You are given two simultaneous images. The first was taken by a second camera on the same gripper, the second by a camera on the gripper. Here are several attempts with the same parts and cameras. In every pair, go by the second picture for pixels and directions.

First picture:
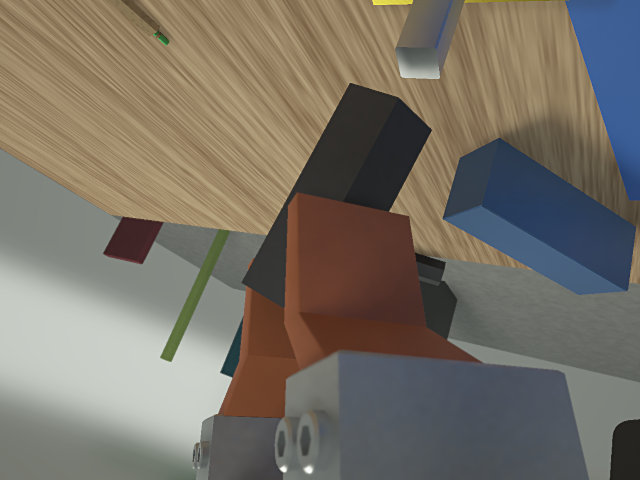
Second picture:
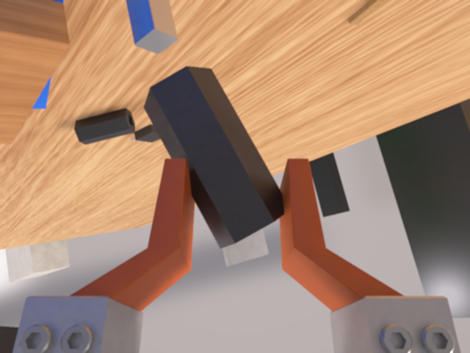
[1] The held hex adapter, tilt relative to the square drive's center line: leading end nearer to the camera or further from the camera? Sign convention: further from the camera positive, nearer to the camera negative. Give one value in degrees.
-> -3
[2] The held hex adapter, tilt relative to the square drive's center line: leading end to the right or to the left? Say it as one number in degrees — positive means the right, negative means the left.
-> -17
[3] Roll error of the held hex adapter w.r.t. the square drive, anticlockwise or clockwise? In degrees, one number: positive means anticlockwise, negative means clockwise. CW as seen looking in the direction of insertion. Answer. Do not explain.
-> -31
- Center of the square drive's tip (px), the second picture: [156, 42]
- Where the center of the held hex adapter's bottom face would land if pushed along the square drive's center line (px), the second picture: [167, 44]

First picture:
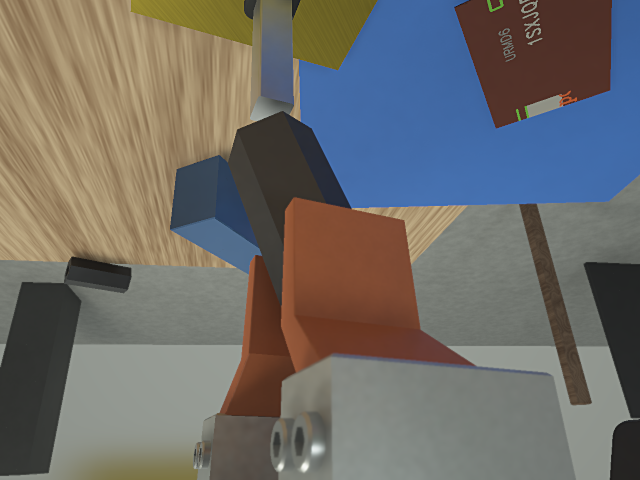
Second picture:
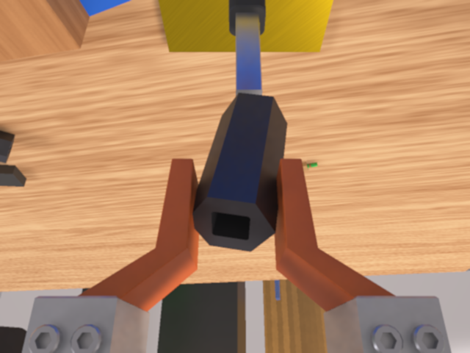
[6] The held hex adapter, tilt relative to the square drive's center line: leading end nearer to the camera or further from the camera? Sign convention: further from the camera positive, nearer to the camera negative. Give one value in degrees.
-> 17
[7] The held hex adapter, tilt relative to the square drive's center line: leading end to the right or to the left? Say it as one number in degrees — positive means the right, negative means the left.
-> 9
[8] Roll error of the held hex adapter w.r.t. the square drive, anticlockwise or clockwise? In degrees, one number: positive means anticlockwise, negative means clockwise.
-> 0
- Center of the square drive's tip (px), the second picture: [248, 98]
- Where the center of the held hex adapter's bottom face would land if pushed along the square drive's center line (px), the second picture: [253, 98]

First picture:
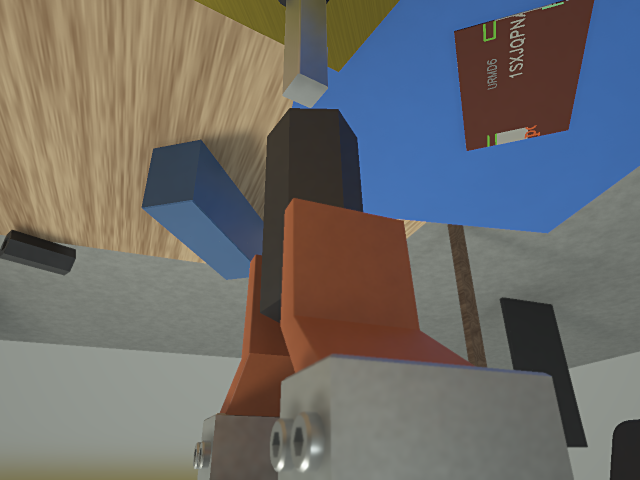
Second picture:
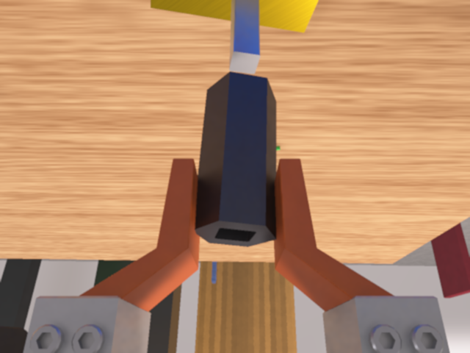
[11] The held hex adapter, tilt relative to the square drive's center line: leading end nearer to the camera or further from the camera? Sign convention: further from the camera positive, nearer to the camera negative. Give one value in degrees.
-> 0
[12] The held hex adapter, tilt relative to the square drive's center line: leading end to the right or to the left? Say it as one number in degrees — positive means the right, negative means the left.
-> 2
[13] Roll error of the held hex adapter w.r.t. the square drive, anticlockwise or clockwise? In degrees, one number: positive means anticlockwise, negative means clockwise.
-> -1
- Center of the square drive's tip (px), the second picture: [244, 63]
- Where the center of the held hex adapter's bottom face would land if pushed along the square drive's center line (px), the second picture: [242, 59]

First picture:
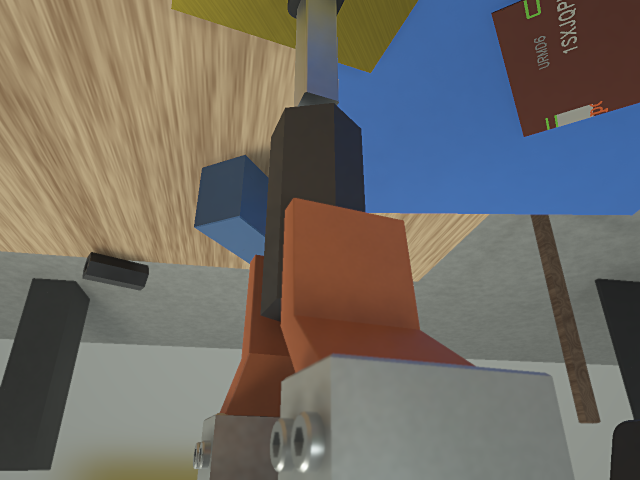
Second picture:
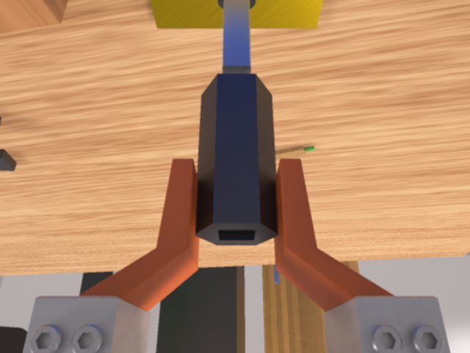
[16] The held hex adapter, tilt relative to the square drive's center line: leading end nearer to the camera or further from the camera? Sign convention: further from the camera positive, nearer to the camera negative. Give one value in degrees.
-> 0
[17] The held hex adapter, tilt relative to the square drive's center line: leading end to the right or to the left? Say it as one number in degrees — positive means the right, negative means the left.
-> 0
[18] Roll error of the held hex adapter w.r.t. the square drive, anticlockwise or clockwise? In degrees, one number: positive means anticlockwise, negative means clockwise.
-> 0
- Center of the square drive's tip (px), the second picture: [236, 75]
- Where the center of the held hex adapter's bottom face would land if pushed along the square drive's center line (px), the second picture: [236, 75]

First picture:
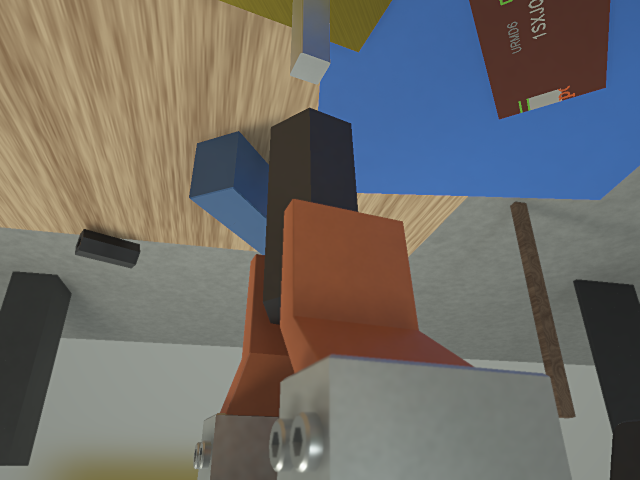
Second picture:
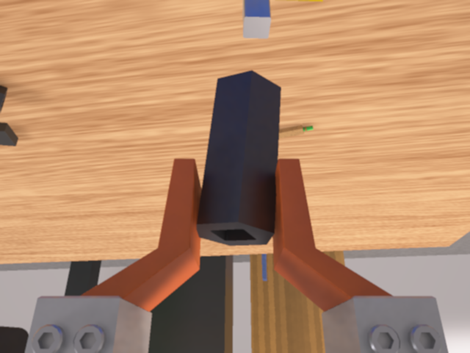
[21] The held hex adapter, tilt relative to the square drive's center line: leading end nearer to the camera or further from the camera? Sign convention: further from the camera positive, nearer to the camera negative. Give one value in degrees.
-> 0
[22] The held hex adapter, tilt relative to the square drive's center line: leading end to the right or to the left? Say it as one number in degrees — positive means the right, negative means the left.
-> 5
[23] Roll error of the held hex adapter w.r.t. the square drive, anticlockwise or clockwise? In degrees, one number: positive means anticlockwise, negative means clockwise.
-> 26
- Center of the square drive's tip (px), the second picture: [256, 28]
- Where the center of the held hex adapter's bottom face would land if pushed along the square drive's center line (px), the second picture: [246, 29]

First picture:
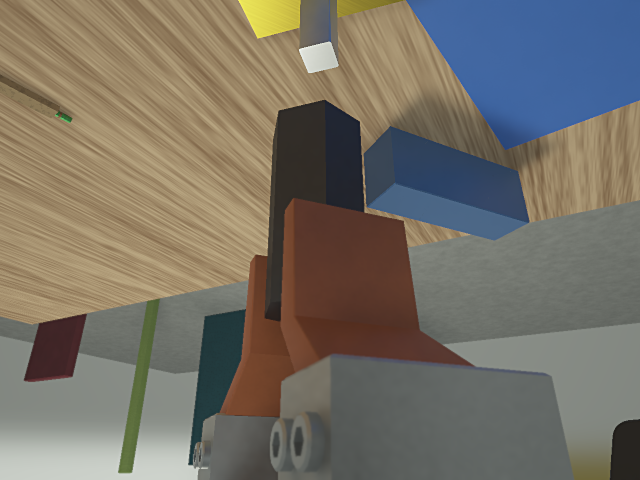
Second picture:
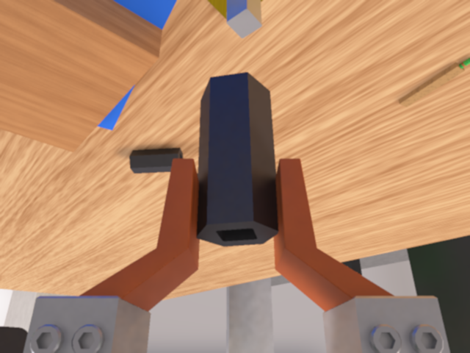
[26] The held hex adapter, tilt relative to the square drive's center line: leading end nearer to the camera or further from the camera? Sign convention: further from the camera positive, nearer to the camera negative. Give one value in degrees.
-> 0
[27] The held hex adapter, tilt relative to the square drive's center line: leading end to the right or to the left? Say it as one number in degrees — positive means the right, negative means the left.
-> -1
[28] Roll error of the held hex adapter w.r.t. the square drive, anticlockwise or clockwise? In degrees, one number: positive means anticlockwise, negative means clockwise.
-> -28
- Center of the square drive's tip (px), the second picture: [244, 24]
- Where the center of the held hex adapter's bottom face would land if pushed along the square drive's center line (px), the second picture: [234, 30]
